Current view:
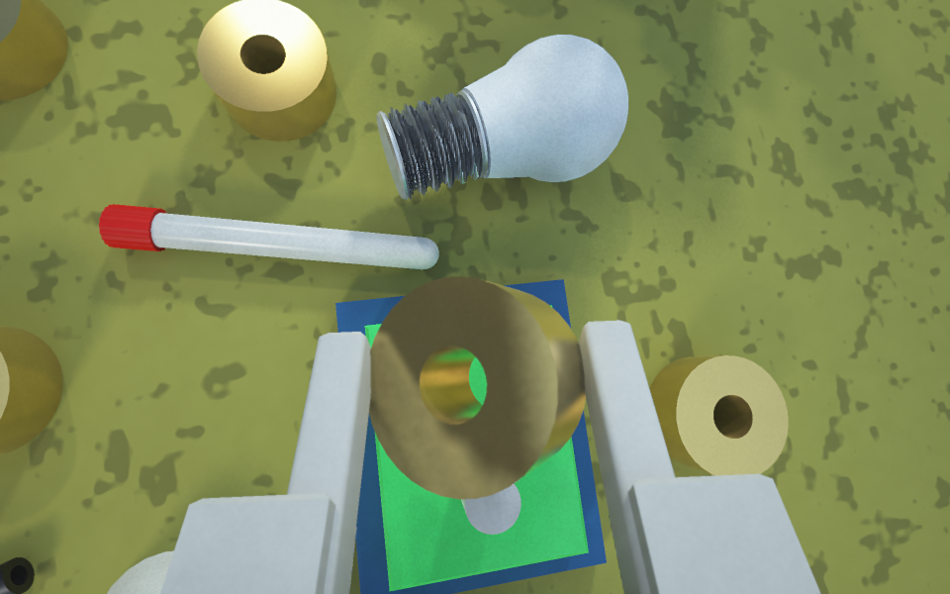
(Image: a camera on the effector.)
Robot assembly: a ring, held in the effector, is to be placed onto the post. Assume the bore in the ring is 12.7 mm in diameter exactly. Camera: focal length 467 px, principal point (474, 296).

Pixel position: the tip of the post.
(493, 504)

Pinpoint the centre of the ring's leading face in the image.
(497, 377)

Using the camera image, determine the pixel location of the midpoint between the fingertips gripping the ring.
(474, 336)

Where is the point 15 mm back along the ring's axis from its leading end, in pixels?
(461, 383)

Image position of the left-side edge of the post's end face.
(465, 505)

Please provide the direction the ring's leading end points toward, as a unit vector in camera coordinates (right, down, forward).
[0.45, 0.09, 0.89]

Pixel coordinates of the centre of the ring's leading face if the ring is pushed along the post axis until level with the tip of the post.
(488, 376)

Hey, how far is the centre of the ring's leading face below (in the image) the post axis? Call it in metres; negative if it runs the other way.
-0.0267

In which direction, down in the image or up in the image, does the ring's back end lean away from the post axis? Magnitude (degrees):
Down, 2 deg

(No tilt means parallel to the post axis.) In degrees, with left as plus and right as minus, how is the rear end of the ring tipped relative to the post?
+34°

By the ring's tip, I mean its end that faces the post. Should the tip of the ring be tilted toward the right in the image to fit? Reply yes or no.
no

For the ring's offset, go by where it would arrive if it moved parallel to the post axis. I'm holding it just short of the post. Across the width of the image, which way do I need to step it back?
To the right.
